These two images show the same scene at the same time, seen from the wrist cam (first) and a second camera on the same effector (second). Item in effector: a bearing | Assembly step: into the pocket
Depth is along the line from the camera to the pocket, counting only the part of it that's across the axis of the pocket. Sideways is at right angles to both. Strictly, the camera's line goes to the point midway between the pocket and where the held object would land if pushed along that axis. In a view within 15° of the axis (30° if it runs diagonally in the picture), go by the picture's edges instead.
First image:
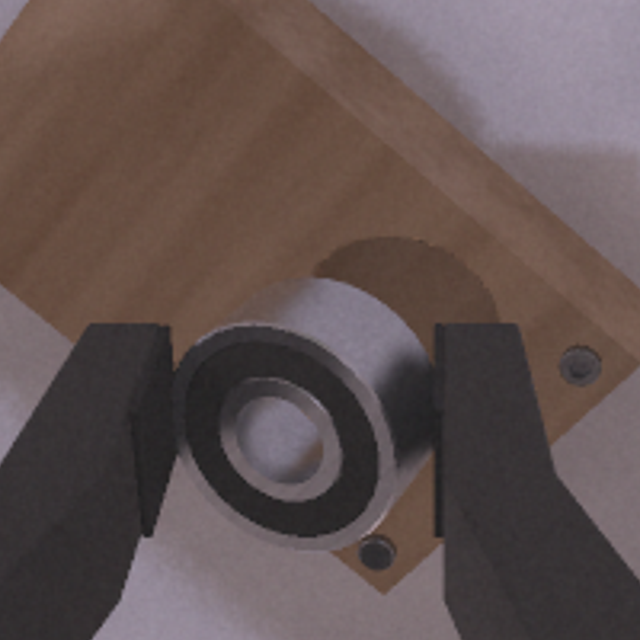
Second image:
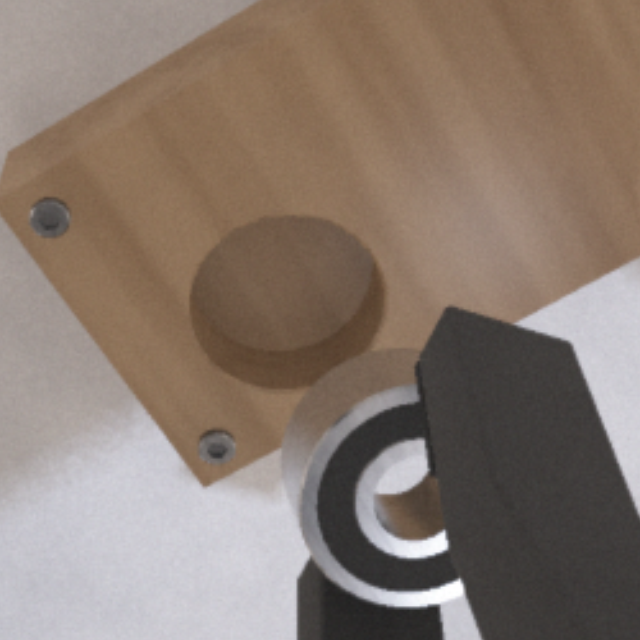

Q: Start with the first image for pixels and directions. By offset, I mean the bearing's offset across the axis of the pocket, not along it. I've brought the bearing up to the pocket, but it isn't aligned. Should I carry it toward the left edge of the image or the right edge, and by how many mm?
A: The right edge, 4.3 mm

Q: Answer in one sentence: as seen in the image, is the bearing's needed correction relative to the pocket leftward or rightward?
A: Its needed correction is rightward.

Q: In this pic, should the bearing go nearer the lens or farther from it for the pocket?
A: Farther

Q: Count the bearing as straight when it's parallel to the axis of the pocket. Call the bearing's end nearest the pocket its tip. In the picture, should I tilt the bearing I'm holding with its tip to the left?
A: Yes

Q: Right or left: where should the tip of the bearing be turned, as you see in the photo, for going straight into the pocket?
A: left

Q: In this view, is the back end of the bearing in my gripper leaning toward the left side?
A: Yes
